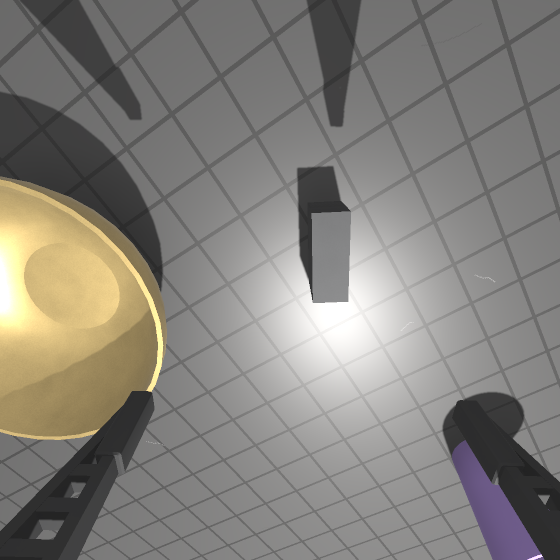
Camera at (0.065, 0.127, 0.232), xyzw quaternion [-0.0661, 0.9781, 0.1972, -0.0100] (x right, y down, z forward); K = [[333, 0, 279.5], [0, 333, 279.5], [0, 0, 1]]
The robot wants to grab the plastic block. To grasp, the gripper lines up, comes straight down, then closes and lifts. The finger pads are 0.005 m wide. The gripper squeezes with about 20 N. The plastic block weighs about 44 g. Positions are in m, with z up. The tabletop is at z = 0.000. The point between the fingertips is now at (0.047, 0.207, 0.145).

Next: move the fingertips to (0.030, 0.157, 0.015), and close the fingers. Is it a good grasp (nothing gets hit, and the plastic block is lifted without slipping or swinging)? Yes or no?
No

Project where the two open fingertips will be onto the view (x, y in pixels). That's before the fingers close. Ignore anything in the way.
(251, 195) and (408, 200)

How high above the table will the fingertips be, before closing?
0.015 m
